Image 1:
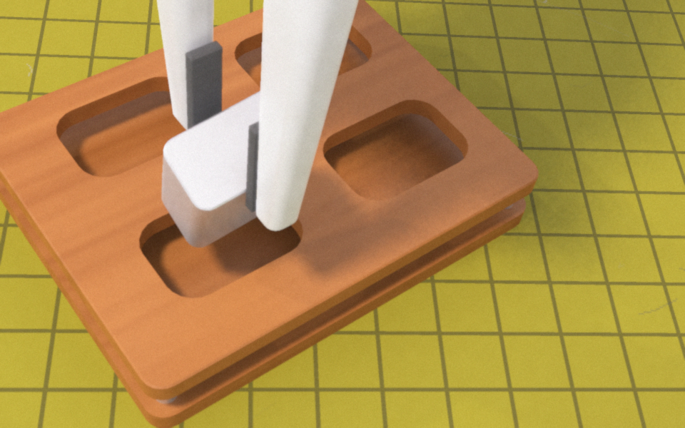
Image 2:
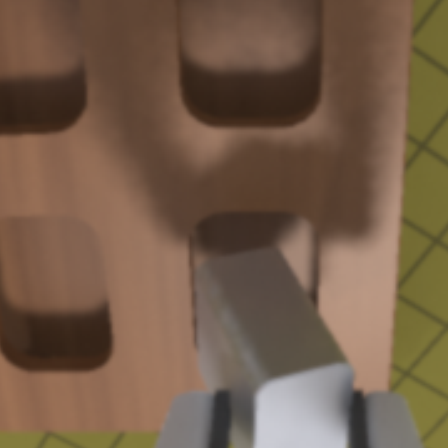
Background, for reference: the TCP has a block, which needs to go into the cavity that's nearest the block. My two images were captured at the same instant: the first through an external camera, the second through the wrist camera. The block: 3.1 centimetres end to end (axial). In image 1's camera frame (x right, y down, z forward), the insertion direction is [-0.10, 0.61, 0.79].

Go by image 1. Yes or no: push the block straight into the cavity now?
No. Swing the block's rear end 4° left and 22° farther from the camera, pivoting on its leading end. Shift the block 3.6 mm closer to the camera. Then push it straight in.
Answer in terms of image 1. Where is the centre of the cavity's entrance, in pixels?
[222, 235]
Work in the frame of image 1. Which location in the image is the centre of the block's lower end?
[228, 192]
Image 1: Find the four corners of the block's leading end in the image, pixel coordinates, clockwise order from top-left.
[155, 191], [260, 134], [298, 193], [194, 253]
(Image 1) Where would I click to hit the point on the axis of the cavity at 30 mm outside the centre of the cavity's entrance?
[223, 146]
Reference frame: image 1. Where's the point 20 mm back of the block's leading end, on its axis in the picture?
[235, 164]
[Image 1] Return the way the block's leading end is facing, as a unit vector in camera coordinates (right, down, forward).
[-0.18, 0.26, 0.95]
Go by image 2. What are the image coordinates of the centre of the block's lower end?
[239, 313]
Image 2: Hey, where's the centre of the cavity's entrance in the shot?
[255, 295]
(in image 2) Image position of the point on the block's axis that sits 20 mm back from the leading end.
[279, 389]
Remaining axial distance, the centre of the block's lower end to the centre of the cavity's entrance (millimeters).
10.9 mm
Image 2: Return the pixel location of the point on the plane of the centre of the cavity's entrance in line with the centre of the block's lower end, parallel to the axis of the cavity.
[241, 281]
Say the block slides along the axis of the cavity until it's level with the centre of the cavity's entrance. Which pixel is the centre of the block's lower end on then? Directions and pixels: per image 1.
[227, 222]
